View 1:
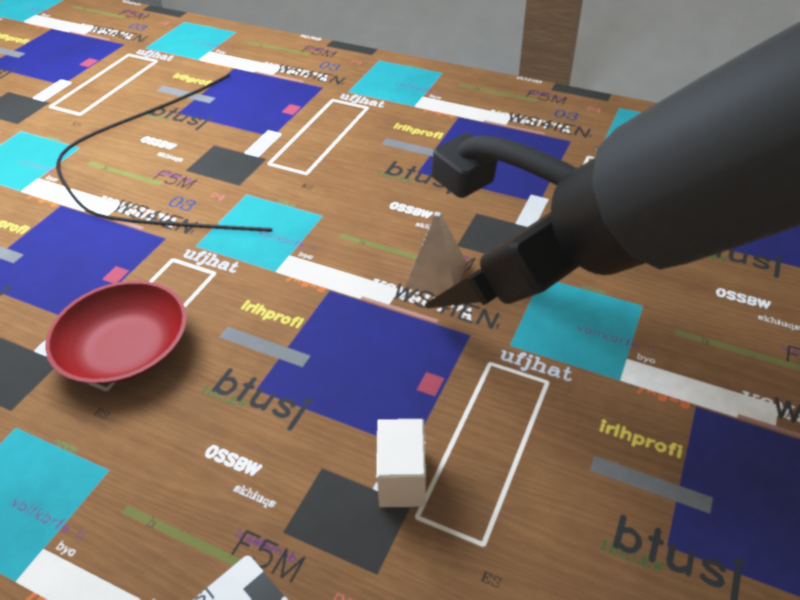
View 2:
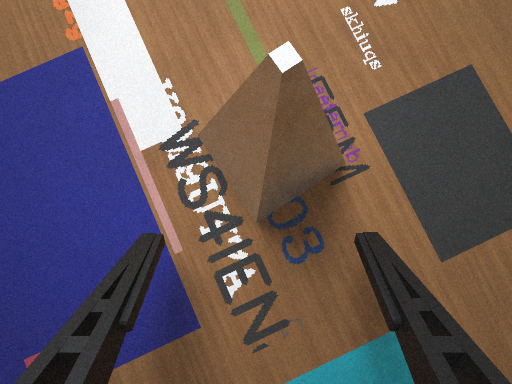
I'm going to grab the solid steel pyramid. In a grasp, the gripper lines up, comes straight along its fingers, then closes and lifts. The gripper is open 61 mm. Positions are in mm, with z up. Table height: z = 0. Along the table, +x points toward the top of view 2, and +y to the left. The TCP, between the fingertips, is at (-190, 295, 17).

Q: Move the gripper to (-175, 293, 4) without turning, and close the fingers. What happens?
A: It slips out as the fingers close.

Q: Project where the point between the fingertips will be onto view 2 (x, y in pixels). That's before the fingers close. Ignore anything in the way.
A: (265, 194)

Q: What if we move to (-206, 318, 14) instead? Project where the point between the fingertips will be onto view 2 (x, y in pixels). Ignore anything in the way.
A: (188, 286)

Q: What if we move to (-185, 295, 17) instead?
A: (259, 222)
